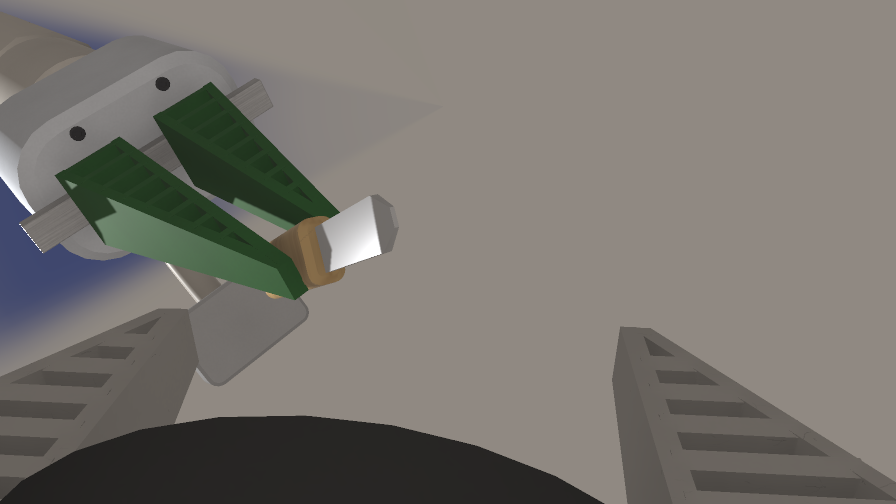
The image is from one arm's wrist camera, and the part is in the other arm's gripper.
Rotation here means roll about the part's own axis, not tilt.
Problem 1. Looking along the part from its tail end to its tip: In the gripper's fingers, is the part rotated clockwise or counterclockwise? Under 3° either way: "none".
Counterclockwise

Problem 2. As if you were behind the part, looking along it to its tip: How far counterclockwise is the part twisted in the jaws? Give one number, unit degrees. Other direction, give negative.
23.5

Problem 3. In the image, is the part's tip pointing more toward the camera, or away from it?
Toward

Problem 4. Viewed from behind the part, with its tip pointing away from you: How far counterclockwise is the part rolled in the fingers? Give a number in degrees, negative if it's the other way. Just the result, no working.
23.5
